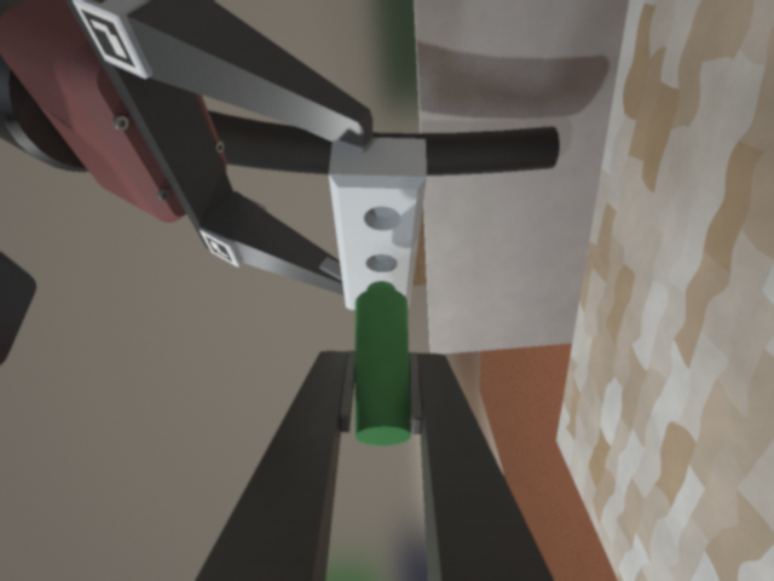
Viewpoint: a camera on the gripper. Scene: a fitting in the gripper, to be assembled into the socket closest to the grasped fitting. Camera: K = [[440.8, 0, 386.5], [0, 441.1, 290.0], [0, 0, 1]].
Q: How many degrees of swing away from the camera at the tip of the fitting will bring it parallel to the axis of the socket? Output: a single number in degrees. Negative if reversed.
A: -6.6

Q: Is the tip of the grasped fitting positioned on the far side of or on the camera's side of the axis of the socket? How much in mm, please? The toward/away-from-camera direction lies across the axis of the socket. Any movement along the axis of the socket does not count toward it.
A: camera's side, 3.1 mm

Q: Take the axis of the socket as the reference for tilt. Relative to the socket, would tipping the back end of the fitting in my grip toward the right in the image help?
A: No

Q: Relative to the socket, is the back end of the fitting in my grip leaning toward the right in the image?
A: Yes
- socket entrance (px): [381, 263]
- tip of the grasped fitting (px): [381, 289]
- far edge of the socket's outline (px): [381, 272]
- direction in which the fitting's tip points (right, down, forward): [-0.02, -0.80, 0.60]
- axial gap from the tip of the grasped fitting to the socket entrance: 11.5 mm
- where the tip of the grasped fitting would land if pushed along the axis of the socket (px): [382, 258]
